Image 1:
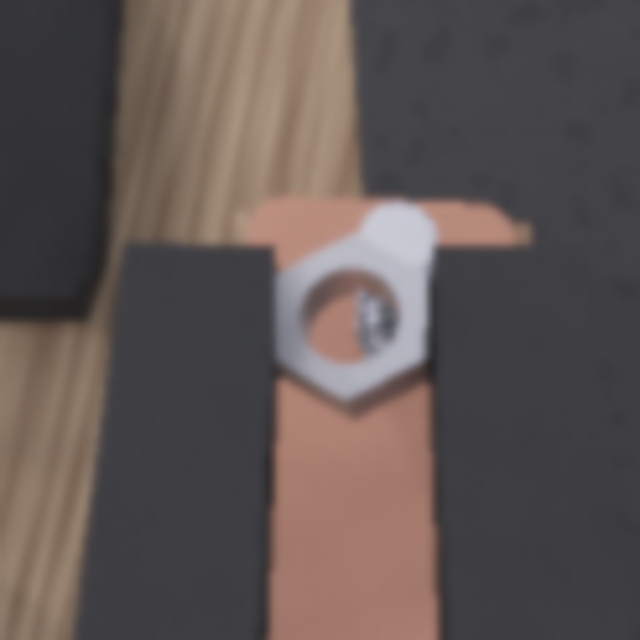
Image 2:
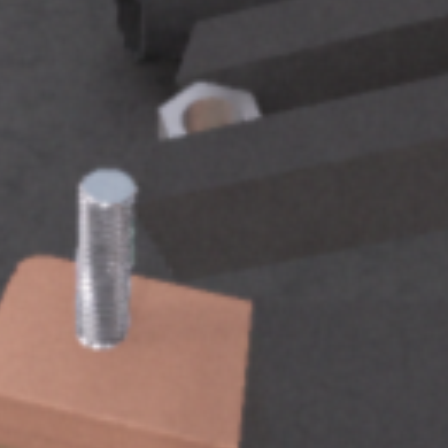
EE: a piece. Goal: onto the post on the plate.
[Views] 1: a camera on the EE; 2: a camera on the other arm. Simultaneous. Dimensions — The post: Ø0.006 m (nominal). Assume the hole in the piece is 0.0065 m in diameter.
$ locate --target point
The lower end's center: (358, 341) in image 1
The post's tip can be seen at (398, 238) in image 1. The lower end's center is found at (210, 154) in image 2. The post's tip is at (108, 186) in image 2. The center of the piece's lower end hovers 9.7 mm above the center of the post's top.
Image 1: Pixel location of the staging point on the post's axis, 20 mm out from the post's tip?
(405, 121)

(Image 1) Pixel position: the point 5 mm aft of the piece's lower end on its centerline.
(349, 316)

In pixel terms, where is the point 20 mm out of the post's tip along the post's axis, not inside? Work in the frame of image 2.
(115, 40)

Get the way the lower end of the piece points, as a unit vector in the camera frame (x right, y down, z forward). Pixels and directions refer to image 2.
[0.03, 0.66, 0.75]

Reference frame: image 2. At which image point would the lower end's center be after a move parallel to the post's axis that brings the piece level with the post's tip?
(204, 223)

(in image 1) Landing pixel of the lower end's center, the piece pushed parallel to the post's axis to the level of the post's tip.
(357, 385)

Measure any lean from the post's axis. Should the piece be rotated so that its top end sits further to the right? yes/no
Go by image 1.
yes

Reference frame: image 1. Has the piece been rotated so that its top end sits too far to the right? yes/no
no

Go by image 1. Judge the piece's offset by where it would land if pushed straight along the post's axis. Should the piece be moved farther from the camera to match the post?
Yes

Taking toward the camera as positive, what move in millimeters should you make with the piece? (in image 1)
-11 mm

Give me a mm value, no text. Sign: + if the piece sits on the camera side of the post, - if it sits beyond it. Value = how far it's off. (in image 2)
5

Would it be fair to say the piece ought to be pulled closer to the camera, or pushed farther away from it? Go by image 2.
pushed
